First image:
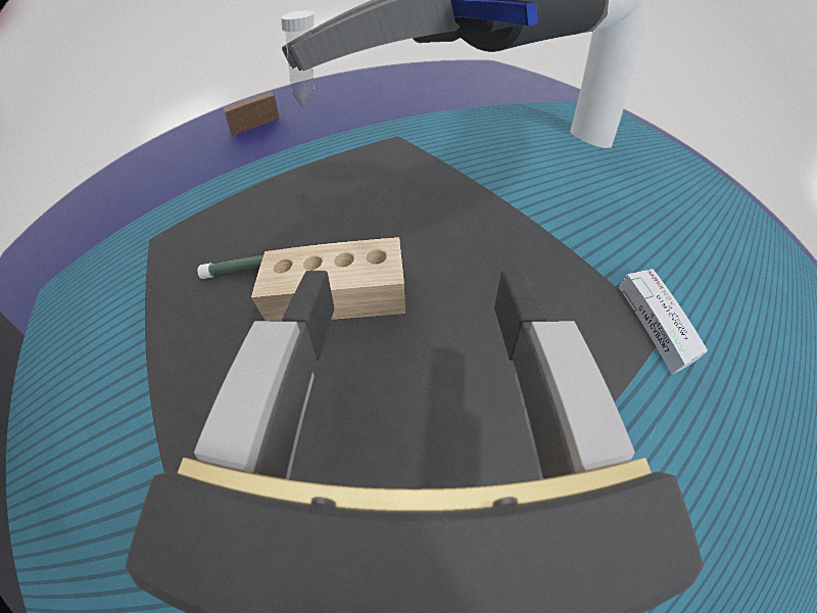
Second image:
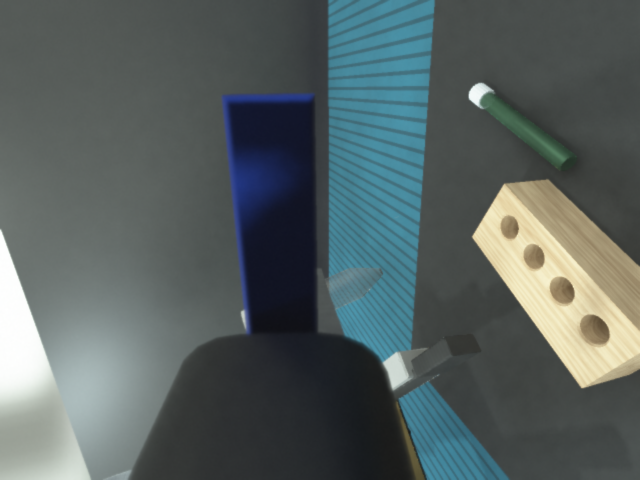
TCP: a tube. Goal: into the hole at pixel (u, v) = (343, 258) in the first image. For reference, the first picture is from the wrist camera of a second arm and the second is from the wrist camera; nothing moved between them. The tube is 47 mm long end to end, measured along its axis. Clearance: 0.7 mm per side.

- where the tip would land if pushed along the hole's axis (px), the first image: [331, 237]
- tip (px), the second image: [381, 271]
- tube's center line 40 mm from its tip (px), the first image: [298, 29]
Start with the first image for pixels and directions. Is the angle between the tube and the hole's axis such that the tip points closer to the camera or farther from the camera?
farther
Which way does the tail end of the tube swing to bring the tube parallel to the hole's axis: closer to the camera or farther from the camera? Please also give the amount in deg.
farther, 17°
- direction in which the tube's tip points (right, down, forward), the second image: [0.91, -0.39, 0.13]
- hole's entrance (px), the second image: [560, 290]
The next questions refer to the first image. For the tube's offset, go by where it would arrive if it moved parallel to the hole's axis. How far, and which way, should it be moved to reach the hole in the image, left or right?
4.0 mm right
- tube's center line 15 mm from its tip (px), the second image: [340, 289]
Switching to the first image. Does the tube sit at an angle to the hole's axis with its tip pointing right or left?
left
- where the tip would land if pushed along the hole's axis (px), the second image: [575, 241]
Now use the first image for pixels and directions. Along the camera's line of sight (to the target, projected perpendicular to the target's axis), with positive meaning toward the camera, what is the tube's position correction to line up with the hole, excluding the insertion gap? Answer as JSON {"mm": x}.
{"mm": 22.2}
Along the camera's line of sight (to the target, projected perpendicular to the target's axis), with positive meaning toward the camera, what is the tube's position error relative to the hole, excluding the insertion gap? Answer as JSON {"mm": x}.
{"mm": -22.2}
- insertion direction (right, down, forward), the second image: [0.96, -0.12, 0.26]
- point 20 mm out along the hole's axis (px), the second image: [520, 298]
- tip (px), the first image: [304, 106]
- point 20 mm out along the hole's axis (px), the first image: [337, 231]
